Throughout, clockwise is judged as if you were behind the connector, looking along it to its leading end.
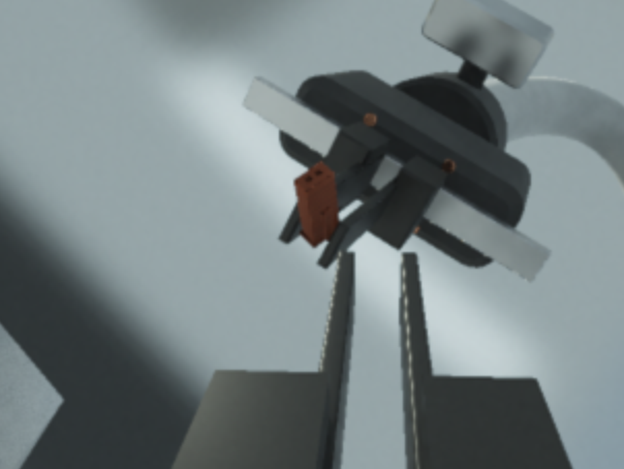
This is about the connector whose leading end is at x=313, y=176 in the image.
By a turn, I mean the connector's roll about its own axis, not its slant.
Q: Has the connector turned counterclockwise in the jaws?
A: yes
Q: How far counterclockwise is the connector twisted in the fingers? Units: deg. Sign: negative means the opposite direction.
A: 18
